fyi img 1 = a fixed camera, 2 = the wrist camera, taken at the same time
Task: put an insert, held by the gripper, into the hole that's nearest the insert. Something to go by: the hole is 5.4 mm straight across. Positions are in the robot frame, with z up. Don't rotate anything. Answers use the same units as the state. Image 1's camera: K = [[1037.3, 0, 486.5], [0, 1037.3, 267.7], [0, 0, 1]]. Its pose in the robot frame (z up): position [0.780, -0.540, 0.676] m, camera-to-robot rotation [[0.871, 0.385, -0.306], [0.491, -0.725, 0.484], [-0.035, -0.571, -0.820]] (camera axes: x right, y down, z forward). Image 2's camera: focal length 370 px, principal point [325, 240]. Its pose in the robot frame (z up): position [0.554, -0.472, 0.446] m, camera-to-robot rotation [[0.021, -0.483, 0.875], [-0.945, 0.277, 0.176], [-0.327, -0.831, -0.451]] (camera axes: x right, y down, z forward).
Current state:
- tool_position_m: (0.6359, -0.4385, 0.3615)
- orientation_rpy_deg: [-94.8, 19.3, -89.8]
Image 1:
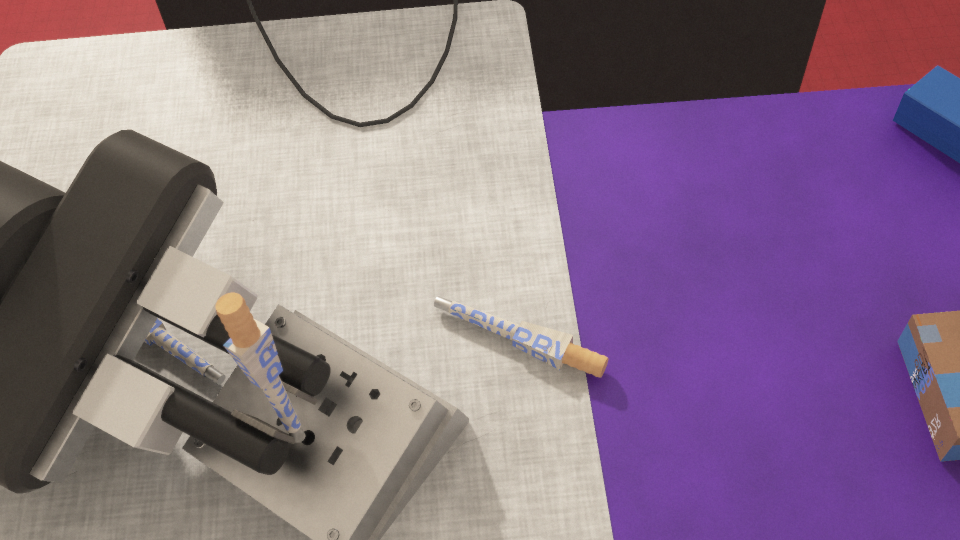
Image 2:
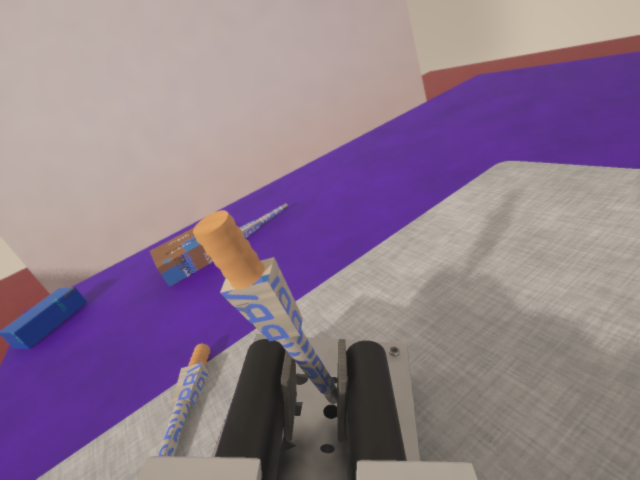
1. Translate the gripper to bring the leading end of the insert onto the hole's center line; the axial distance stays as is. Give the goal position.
(0.6357, -0.4374, 0.3619)

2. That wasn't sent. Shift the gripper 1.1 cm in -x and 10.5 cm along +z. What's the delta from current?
(-0.0110, 0.0000, 0.1050)
